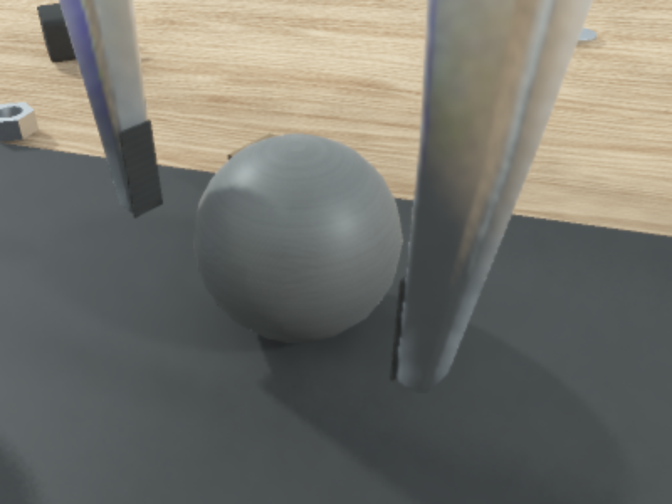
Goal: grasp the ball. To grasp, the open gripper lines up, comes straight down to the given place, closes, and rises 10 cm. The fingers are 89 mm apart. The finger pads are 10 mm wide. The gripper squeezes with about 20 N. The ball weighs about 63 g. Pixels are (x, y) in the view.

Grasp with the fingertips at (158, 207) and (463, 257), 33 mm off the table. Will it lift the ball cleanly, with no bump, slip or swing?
Yes
